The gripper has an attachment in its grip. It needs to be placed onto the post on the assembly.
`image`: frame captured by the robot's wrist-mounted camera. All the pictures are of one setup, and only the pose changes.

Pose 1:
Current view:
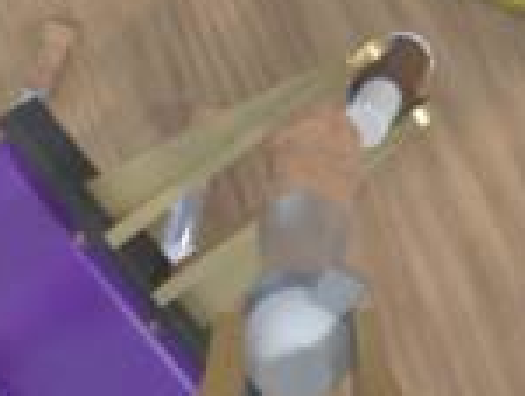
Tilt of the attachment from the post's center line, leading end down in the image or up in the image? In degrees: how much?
up, 5 deg
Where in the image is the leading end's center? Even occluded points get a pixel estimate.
(315, 145)
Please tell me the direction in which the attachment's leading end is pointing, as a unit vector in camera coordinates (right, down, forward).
[0.06, -0.60, 0.80]

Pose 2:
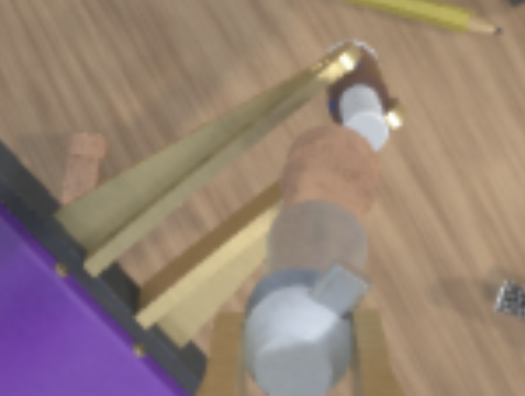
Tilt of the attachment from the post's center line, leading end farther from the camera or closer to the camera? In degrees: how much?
0 deg
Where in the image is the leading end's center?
(332, 167)
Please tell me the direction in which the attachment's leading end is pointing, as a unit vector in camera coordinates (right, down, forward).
[0.11, -0.54, 0.84]

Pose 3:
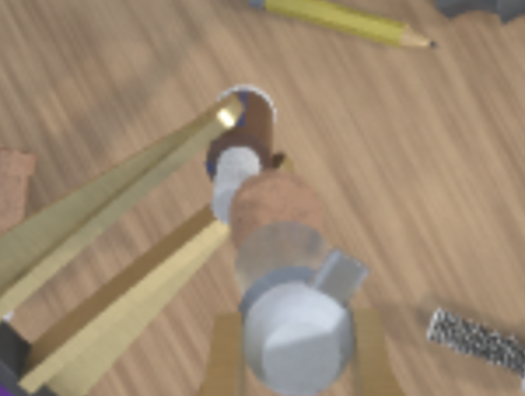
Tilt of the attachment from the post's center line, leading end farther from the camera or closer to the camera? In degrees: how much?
farther, 10 deg
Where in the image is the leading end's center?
(274, 213)
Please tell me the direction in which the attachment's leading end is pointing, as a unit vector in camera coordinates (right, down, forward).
[-0.06, -0.40, 0.91]

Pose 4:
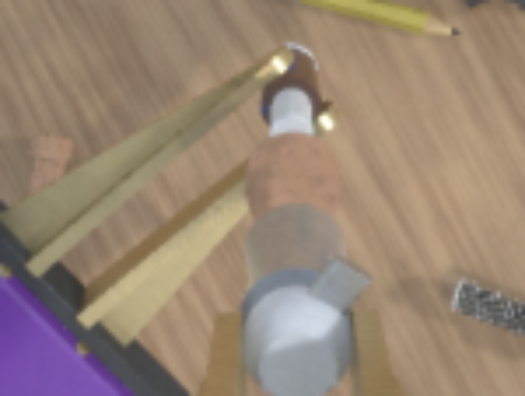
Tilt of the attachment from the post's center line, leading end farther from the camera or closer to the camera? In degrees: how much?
0 deg
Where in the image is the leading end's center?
(293, 174)
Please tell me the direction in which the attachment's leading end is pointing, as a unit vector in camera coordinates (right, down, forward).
[-0.01, -0.52, 0.86]

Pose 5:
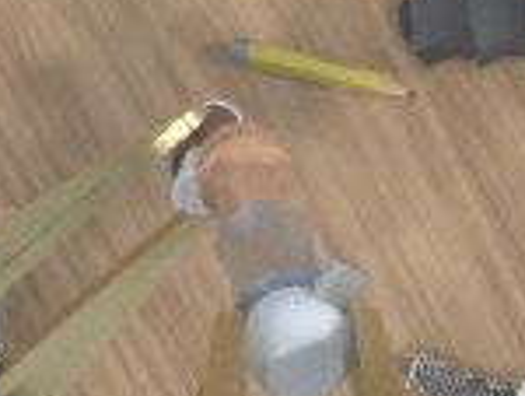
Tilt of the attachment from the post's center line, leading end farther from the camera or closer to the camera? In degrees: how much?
closer, 5 deg
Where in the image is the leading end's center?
(240, 164)
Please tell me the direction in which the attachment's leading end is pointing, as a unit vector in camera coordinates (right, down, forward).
[-0.16, -0.55, 0.82]

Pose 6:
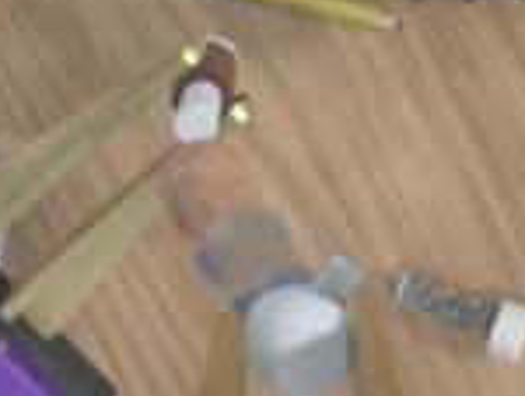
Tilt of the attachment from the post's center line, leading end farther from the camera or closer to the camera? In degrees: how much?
farther, 4 deg
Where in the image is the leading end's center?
(203, 182)
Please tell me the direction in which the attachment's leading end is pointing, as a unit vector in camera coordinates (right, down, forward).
[-0.27, -0.49, 0.83]
